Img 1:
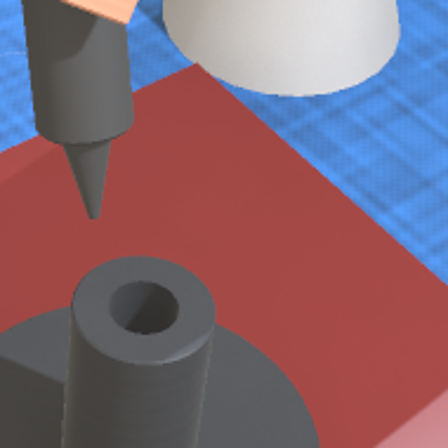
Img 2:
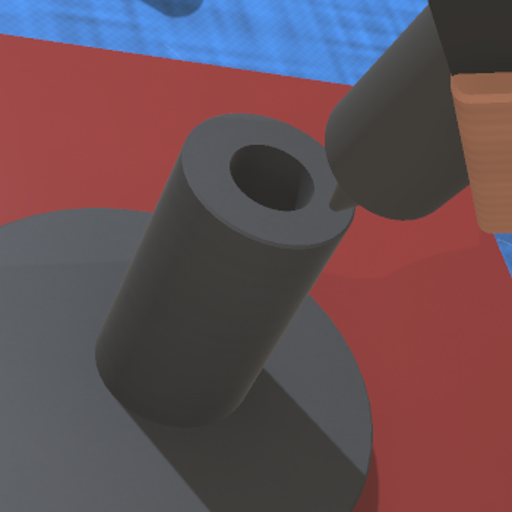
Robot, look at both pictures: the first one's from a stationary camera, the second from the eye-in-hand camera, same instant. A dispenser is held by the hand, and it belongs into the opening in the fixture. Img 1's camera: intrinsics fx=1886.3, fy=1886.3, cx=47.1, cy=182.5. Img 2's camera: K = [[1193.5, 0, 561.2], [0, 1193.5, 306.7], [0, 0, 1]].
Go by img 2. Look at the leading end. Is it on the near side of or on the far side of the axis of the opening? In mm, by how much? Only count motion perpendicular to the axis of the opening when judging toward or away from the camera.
Near side, 11.6 mm
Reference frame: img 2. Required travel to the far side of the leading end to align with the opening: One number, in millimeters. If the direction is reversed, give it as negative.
+11.6
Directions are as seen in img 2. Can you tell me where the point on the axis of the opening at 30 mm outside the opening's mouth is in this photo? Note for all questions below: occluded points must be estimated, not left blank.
[353, 25]
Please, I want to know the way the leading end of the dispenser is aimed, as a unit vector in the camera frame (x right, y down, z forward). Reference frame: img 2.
[-0.53, 0.27, 0.80]
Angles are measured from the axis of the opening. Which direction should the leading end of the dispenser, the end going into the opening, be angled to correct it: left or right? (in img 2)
right
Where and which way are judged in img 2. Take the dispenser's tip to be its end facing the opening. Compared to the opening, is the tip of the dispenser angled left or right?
Left.
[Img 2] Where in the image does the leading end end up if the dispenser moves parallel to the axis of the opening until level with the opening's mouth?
[304, 257]
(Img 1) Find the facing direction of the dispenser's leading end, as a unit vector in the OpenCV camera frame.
[0.10, 0.90, 0.42]
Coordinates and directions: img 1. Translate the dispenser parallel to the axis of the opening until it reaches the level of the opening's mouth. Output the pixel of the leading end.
[90, 259]
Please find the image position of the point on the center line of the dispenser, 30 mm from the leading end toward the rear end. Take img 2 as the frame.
[433, 115]
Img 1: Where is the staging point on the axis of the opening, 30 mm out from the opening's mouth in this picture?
[156, 190]
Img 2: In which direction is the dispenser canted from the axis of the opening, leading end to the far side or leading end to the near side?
Far side
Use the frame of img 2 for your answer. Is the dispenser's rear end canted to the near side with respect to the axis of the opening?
Yes
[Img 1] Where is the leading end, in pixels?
[94, 216]
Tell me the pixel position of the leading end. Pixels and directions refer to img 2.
[335, 204]
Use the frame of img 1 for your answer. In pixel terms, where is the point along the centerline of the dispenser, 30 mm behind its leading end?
[78, 63]
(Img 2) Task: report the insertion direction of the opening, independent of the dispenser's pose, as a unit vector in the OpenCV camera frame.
[-0.50, 0.59, 0.63]
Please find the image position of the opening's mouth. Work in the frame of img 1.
[143, 307]
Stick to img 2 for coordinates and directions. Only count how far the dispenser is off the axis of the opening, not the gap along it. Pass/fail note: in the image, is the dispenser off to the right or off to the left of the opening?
Off to the right
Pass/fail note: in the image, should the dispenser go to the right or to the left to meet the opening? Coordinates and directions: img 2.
To the left
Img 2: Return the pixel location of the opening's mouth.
[272, 177]
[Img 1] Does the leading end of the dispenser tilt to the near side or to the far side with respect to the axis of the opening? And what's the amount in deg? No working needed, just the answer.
Near side, 18.9°
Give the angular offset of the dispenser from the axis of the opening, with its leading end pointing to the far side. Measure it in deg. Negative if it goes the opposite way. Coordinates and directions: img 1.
-18.9
